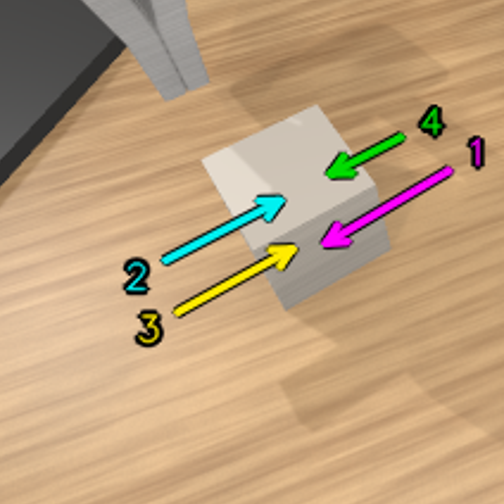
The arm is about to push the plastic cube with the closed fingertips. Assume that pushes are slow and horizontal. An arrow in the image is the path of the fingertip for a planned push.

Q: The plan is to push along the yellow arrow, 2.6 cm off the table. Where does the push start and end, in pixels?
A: From (177, 312) to (292, 249)

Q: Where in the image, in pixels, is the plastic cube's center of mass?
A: (301, 207)

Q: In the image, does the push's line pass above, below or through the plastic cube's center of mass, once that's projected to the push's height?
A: Below it

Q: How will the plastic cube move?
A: It slides, and turns counterclockwise by about 20° (seen from above).
